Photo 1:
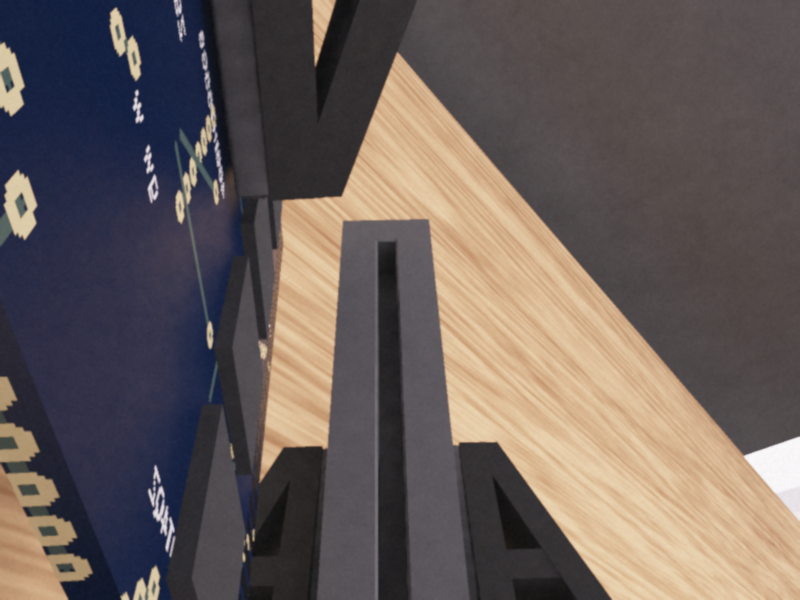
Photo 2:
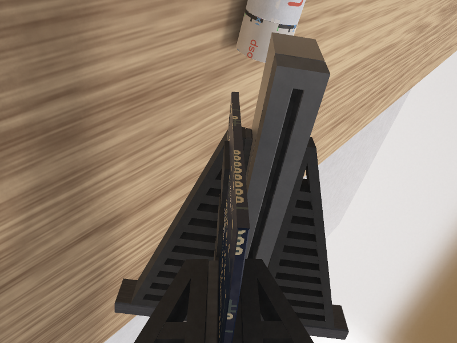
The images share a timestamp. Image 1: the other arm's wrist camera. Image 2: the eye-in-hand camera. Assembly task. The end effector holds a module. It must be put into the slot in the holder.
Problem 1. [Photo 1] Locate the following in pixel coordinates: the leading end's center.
(256, 424)
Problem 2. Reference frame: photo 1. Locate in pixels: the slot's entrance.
(390, 429)
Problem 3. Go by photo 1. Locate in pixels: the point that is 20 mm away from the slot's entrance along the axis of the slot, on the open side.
(385, 268)
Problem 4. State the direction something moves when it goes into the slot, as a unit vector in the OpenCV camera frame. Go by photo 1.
[0.01, 0.75, 0.66]
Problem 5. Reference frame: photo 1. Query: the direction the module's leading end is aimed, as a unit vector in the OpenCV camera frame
[-0.03, 0.80, 0.59]
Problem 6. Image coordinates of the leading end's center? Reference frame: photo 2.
(224, 200)
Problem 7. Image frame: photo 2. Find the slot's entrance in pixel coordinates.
(269, 193)
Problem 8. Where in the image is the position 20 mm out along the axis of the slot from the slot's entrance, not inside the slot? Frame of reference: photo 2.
(272, 249)
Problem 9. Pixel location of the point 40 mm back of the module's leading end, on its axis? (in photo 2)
(223, 335)
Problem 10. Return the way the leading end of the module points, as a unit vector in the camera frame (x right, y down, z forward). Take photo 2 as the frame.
[-0.01, -0.55, 0.84]
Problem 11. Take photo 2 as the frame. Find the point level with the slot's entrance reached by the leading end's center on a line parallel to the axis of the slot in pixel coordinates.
(224, 192)
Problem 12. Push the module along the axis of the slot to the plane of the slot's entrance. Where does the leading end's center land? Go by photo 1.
(262, 447)
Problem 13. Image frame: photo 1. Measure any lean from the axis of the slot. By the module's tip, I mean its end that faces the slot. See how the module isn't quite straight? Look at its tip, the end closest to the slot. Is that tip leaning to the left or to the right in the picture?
Left
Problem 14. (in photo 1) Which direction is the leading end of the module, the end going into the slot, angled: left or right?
left
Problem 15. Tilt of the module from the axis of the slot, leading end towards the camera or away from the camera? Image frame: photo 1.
towards
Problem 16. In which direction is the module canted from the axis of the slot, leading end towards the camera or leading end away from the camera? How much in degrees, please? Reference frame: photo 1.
towards, 4 degrees
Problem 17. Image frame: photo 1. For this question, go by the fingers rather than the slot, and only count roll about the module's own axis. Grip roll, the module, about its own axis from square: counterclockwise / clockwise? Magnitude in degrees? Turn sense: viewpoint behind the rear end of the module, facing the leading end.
clockwise, 5 degrees
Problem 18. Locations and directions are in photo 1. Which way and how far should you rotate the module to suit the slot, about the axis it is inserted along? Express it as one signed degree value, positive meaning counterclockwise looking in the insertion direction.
-3°
